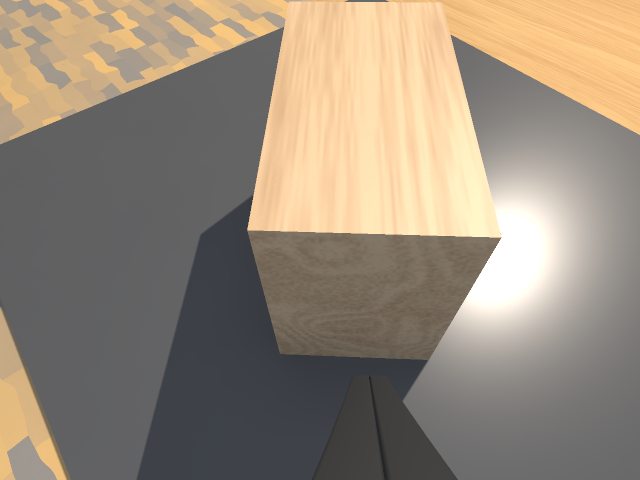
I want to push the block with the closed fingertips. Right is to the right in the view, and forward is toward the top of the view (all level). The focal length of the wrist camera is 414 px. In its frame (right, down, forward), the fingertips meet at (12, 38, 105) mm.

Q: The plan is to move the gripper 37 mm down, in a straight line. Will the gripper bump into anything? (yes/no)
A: no
